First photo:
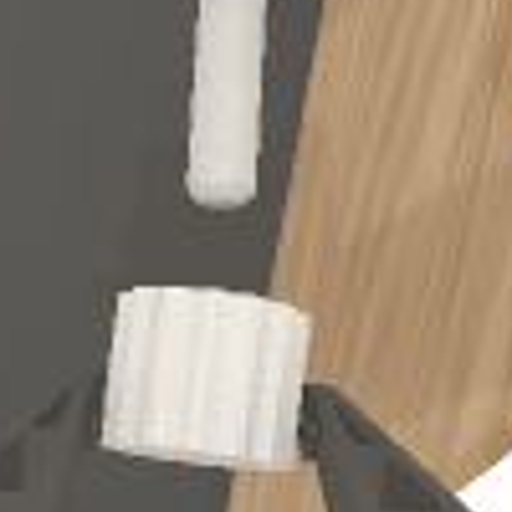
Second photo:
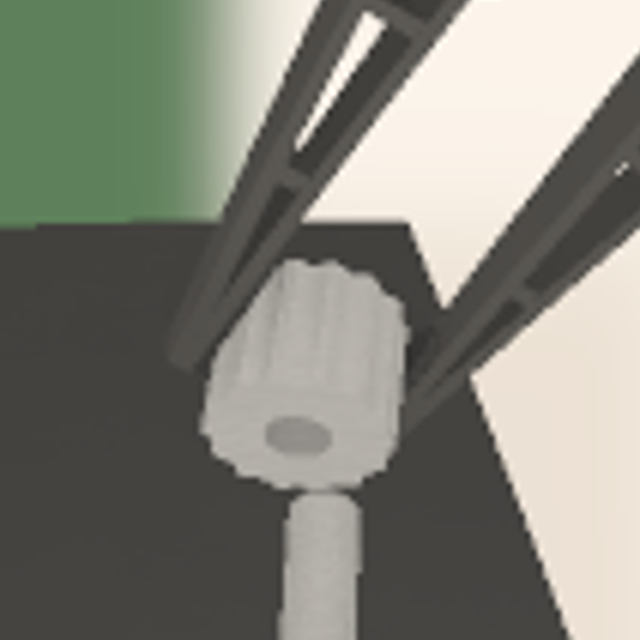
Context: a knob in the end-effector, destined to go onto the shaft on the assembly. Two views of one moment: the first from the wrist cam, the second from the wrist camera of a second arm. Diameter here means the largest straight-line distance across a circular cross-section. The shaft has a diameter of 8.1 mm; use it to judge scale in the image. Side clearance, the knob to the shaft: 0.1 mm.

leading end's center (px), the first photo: [215, 308]
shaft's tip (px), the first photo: [220, 202]
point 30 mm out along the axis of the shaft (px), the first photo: [206, 454]
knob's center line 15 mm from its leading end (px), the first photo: [199, 430]
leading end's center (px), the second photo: [298, 437]
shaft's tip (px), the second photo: [325, 500]
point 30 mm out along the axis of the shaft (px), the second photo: [336, 294]
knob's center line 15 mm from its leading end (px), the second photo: [311, 341]
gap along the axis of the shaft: 12 mm
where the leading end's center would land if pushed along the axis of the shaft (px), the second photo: [292, 520]
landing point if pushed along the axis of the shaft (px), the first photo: [220, 215]

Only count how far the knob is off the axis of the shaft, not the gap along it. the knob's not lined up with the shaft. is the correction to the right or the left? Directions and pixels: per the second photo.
to the right

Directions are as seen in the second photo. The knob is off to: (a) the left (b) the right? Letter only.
a

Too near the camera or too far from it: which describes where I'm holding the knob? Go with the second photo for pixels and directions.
Too far from it.

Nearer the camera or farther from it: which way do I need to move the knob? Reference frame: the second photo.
Nearer the camera.

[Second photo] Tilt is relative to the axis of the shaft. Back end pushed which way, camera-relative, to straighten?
Toward the camera.

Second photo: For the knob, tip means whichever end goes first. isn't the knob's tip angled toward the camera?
yes
